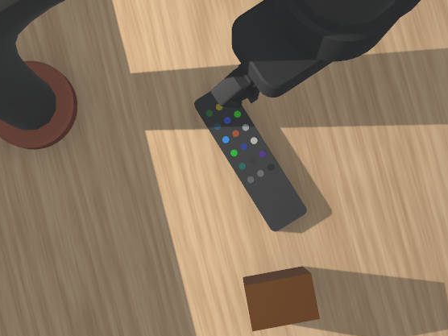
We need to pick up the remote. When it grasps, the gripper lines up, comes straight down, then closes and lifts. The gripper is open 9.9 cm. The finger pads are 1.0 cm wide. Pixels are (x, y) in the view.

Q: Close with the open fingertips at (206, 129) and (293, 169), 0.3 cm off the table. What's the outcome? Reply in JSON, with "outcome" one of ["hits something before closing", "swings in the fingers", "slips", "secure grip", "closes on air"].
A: {"outcome": "hits something before closing"}
